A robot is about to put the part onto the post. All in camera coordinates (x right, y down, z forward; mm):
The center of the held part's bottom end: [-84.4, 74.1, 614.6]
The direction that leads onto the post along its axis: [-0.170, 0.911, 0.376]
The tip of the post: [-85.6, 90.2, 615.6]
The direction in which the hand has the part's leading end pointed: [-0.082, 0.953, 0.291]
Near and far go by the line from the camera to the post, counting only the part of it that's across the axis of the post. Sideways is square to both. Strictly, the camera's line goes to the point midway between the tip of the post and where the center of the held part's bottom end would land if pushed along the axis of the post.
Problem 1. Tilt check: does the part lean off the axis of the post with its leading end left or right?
Right

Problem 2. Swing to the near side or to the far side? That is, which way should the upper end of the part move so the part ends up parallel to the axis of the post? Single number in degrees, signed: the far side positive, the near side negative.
-6

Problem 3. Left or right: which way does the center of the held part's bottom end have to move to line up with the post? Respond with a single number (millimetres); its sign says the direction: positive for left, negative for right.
-1.2

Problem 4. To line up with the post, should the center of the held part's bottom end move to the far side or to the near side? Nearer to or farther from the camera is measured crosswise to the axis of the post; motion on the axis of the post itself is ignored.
Near side
